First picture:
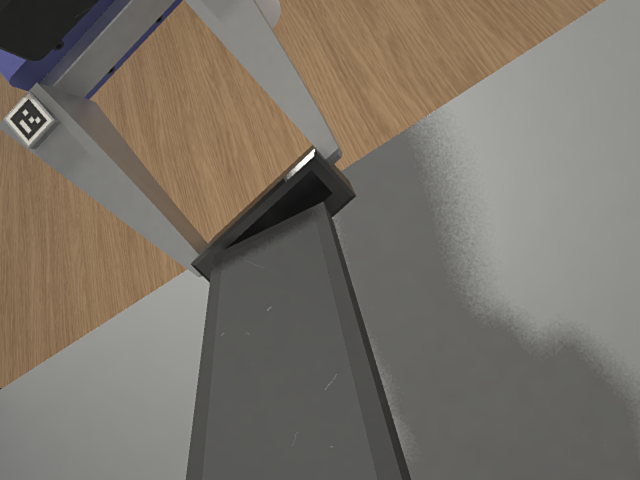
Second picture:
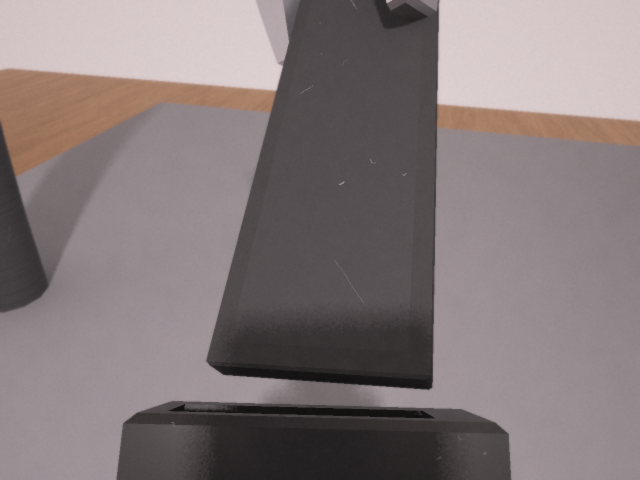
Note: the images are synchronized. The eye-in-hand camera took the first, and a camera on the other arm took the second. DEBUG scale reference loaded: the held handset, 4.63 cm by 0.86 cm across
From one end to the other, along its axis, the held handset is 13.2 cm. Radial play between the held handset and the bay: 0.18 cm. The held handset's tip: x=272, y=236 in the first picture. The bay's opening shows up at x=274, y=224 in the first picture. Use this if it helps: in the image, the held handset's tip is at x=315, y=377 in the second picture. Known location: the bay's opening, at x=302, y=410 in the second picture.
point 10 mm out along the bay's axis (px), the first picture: x=272, y=230
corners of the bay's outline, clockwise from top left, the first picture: x=218, y=255, x=311, y=169, x=333, y=193, x=240, y=276
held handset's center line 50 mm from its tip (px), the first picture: x=279, y=325
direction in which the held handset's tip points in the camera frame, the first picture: [-0.13, -0.52, 0.84]
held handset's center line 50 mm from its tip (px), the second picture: x=343, y=182
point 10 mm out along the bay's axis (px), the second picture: x=304, y=358
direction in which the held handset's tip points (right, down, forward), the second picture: [-0.13, 0.86, -0.50]
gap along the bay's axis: 6.4 mm
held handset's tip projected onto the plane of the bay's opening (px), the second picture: x=314, y=410
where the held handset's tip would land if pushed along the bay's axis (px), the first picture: x=274, y=232

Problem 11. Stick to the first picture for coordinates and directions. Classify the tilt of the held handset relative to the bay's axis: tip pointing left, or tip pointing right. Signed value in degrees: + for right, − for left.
-7

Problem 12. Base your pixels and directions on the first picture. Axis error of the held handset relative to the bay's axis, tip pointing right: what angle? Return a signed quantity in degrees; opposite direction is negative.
-7

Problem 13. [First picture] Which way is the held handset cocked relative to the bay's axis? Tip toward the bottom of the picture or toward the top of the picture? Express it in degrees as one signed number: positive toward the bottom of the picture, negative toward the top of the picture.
-17

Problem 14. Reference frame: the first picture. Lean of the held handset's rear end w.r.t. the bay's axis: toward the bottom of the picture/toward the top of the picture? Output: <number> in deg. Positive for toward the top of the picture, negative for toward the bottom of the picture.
-17

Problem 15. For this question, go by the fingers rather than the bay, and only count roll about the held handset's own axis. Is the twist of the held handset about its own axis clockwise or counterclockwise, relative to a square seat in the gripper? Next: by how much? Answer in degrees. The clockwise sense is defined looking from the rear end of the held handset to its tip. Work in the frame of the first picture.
counterclockwise, 26°

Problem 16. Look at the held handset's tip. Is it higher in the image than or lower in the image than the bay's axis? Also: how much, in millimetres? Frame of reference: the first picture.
lower, 3.1 mm

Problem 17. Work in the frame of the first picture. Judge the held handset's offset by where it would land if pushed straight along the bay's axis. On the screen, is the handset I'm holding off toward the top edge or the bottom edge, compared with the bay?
bottom

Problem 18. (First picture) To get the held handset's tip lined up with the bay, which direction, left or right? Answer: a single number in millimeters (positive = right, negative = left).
0.3

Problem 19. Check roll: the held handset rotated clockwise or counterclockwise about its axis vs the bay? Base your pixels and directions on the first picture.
clockwise

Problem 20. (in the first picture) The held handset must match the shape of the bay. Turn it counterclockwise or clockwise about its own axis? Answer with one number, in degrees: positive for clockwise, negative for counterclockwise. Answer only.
-16
